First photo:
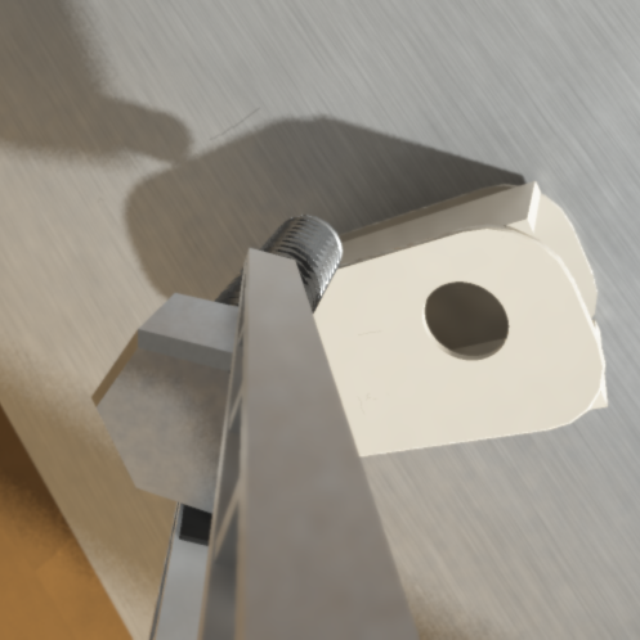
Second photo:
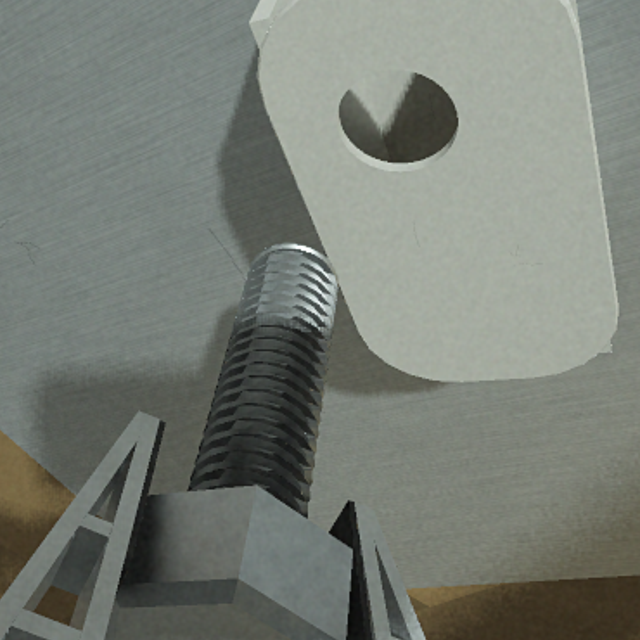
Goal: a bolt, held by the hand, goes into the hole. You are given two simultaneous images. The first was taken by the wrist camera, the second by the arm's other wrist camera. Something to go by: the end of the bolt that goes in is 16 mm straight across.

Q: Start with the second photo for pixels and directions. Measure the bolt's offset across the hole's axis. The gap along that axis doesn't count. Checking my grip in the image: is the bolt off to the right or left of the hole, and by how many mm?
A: Left, 10 mm
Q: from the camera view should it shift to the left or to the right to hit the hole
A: to the right
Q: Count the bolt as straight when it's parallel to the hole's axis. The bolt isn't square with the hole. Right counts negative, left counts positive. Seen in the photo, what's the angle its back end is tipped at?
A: -2.7°
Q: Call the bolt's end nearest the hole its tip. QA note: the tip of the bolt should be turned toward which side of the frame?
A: Right
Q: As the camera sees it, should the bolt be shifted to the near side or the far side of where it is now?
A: the near side
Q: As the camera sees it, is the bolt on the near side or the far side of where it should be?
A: the far side
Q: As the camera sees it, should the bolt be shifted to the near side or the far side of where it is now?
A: the near side
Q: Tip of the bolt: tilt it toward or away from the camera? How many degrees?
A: Toward, 6.4°
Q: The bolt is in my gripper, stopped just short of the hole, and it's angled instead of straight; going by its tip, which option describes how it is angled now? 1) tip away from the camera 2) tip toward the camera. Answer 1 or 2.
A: 1
